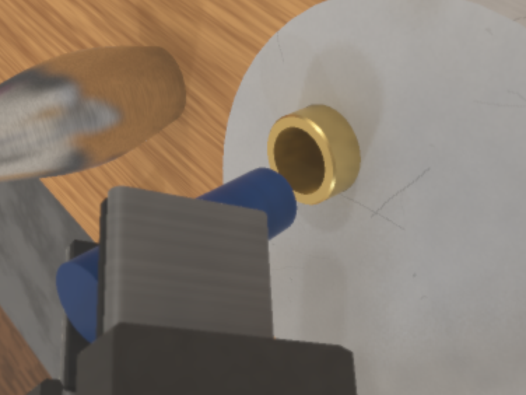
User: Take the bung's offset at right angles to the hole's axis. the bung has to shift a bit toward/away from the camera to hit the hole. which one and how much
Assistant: away, 2.9 mm
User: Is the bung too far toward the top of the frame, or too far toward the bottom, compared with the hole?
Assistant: Too far toward the bottom
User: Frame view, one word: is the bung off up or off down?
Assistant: down
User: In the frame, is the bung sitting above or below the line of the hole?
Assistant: Below
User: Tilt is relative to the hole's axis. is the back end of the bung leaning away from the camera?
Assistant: no
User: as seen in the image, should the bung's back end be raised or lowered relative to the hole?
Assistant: it should be raised.
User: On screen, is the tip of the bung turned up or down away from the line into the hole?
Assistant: up
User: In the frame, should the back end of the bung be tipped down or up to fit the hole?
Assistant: up
